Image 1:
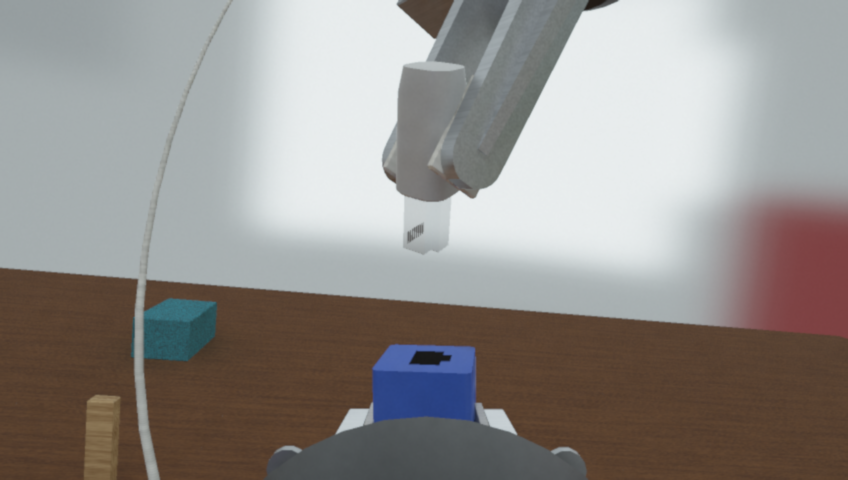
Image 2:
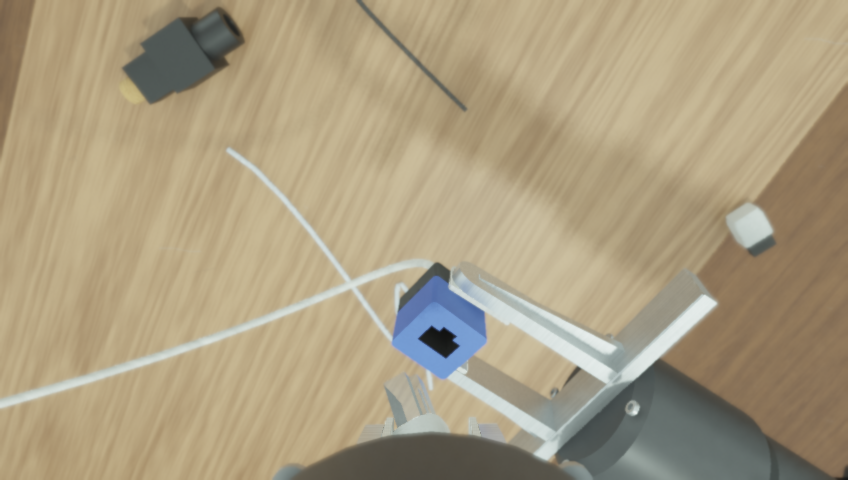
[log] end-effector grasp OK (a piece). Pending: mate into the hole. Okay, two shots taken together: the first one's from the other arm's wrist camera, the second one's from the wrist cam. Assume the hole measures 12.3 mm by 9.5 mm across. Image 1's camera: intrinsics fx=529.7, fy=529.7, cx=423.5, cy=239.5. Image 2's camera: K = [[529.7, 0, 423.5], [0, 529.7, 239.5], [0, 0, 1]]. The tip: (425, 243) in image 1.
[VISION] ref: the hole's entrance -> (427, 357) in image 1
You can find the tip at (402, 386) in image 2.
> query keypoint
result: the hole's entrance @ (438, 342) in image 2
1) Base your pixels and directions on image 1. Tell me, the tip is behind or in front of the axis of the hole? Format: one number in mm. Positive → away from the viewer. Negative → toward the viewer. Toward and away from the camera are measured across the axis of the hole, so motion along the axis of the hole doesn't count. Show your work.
Image 1: tip at (425, 243), hole at (427, 357)
Image 2: tip at (402, 386), hole at (438, 342)
Let g be the gap along the axis, d the offset away from image 1's camera, and s the offset to the right in image 1
s ≈ -0.2 mm
In image 1 it looks 29.4 mm out along the axis: 0.96 g + 0.27 d = 29.4
In image 2 it looks -9.4 mm across the axis (right is positive): -0.86 d + 0.51 s = -9.4
Solving: g = 27.6 mm, d = 10.8 mm
Final answer: +10.8
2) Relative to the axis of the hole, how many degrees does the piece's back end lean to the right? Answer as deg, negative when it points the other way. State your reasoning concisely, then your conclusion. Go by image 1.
Tip at (425, 243)
30 mm back along its center line: (430, 131)
If it were straight, that would be at (424, 128)
The difference has a component of 5.7 px to the right
At about 4.0 px/mm, that's 5.7 / 4.0 = 1.4 mm
Its back end leans asin(1.4 / 30) = 3° that way, so its tip points to the left
Final answer: +3
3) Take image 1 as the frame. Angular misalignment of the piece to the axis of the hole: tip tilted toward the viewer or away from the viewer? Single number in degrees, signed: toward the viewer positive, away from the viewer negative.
-23
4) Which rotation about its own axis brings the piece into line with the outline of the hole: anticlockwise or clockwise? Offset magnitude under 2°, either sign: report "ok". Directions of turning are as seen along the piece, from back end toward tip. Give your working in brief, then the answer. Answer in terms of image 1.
Across its tip, its midline runs from (411, 239) to (439, 248)
Matched to the hole, that would run from (409, 241) to (442, 245)
So it's rolled about 25° clockwise
Final answer: anticlockwise
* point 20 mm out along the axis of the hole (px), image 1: (426, 277)
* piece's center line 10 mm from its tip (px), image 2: (412, 416)
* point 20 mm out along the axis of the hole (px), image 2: (436, 384)
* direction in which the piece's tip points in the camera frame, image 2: [-0.31, -0.57, 0.76]
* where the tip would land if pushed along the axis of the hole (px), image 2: (410, 327)
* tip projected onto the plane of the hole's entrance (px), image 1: (426, 346)
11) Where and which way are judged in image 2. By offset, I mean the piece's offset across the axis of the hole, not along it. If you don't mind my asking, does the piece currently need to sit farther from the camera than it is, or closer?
farther
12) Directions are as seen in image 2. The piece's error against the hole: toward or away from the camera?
Toward
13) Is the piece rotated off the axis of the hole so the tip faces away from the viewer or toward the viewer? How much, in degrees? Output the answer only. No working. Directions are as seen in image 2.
9° toward
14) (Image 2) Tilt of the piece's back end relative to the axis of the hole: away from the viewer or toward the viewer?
away
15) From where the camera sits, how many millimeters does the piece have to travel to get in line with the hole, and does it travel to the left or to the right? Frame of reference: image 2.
9.6 mm, to the right
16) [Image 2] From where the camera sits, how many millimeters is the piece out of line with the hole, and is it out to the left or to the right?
9.6 mm, to the left
